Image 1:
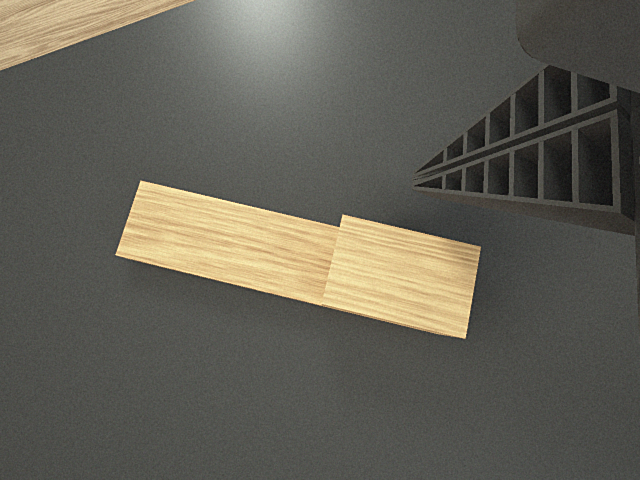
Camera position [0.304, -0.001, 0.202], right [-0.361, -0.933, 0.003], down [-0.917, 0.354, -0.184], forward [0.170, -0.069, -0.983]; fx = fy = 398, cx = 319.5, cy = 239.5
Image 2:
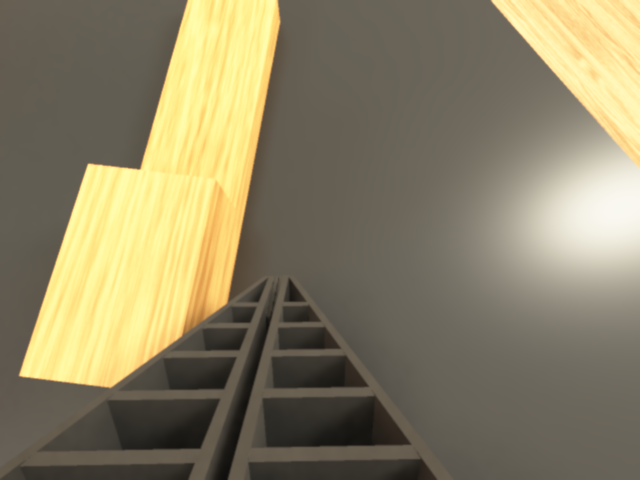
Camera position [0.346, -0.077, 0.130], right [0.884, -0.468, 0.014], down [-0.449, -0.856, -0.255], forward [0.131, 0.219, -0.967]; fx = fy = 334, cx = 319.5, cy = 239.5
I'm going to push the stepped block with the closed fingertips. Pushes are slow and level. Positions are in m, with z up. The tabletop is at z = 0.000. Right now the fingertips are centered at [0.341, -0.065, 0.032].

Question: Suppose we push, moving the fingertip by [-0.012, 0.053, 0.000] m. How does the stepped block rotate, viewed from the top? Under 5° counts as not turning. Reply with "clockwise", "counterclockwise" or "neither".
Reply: neither
